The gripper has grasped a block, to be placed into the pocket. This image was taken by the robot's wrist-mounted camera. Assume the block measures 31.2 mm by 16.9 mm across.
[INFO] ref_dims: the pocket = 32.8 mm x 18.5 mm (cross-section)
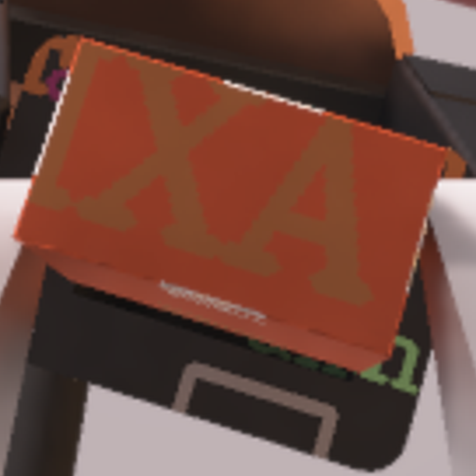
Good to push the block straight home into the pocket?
Not yet. Move the block 0.6 mm to the left. Then push it straight in.

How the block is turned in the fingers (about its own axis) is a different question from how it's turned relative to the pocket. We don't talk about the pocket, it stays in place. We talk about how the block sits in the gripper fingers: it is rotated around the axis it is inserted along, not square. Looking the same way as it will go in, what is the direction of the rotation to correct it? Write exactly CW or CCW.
CCW
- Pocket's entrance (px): (235,256)
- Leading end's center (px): (238,245)
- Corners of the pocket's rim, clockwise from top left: (124,136), (397,220), (352,382), (72,293)
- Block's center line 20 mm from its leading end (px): (235,225)
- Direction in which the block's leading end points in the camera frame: [0.00, 0.30, 0.95]

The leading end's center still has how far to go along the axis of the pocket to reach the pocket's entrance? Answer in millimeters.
Hard to tell when looking along the axis: about 8 to 30 mm. A side view would settle it.
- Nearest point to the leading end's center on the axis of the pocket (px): (233,241)
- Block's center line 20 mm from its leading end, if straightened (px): (235,225)
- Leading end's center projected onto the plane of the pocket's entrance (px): (240,260)
